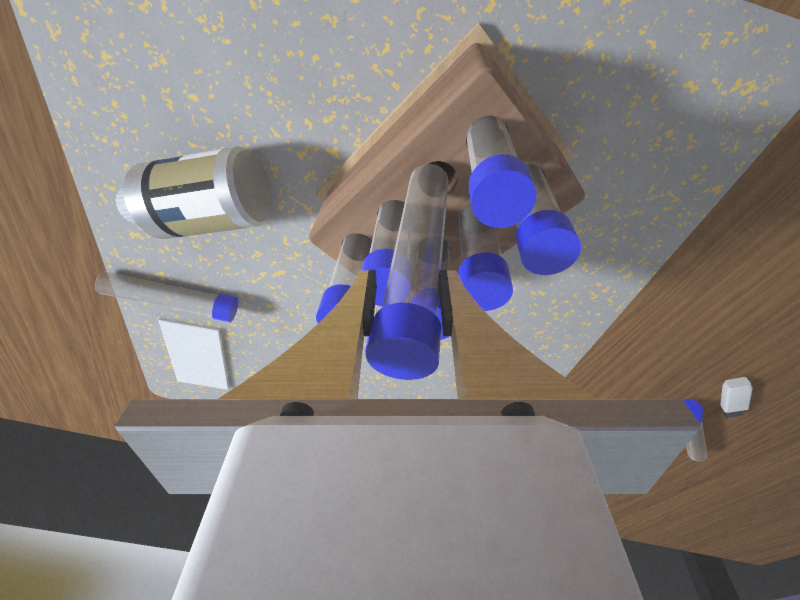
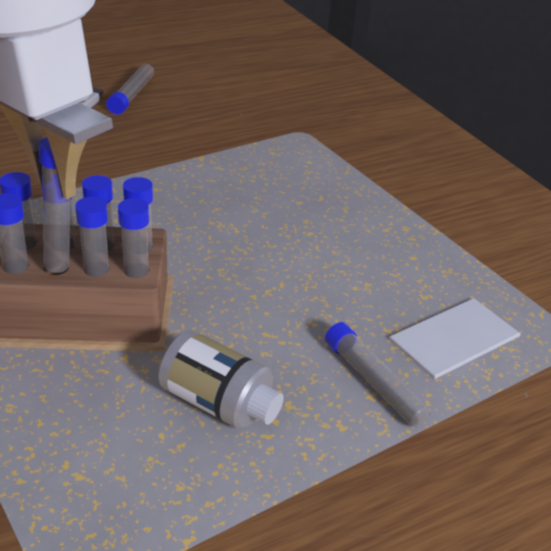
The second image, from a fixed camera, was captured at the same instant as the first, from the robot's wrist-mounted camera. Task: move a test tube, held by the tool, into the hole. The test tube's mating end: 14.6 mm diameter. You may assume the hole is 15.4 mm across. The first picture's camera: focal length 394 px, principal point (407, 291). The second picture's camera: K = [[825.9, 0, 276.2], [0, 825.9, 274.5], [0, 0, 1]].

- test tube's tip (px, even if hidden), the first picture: (429, 180)
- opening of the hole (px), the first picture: (437, 180)
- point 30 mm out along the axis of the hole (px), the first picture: (437, 220)
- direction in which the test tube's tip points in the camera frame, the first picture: [0.12, -0.71, 0.69]
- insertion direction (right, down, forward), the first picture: [0.05, -0.67, 0.74]
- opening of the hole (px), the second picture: (56, 267)
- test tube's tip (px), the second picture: (56, 266)
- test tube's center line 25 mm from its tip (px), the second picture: (56, 231)
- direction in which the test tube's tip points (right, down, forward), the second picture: [-0.15, 0.79, 0.60]
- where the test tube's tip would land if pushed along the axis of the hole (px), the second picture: (57, 271)
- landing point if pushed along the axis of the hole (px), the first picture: (429, 175)
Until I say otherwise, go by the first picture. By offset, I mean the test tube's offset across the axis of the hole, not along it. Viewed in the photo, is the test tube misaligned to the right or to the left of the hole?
Left
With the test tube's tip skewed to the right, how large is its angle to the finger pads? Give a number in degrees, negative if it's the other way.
7
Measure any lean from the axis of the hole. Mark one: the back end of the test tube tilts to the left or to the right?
left
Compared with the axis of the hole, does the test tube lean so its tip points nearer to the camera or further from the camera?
nearer
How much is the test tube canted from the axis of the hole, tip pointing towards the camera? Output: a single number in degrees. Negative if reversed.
4
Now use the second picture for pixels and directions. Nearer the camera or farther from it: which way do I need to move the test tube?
Farther from it.
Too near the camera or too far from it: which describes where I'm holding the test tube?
Too near the camera.
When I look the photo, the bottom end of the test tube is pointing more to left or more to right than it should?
left
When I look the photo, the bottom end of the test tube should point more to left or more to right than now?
right
